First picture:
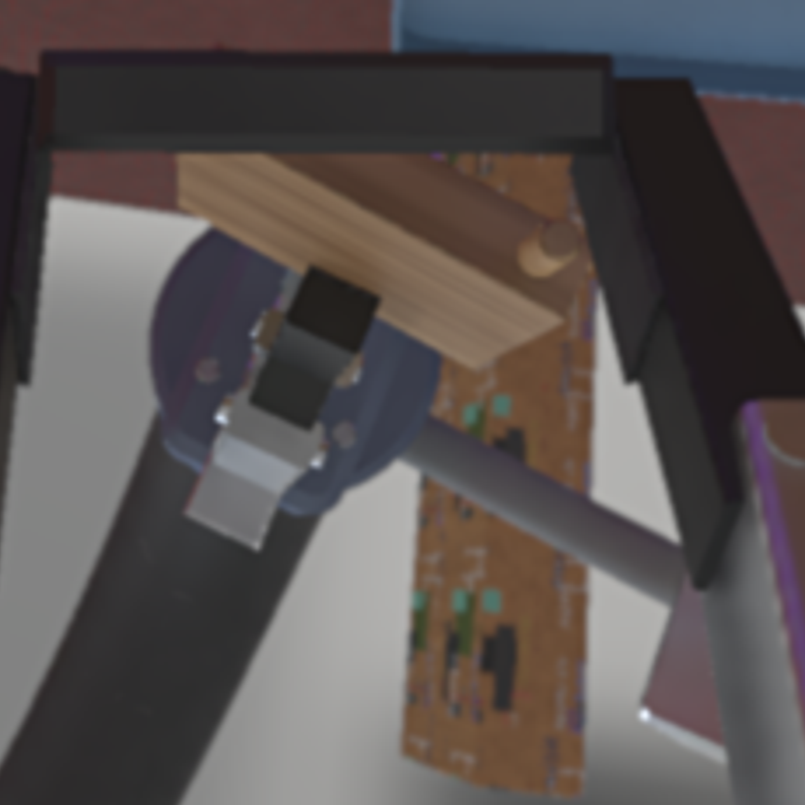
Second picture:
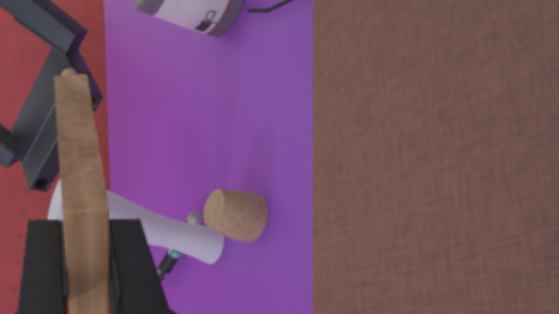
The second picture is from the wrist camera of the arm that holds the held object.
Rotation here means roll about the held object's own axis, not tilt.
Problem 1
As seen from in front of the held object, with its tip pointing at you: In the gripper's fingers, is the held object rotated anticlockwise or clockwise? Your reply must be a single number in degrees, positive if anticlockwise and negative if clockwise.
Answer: -4

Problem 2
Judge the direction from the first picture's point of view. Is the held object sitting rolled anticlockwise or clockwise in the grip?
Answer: Clockwise

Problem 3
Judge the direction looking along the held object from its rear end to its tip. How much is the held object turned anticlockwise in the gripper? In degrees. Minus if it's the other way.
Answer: 4

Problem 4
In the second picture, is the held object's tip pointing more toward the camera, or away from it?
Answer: Away

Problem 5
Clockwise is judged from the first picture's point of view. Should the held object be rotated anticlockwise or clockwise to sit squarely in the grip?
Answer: Anticlockwise
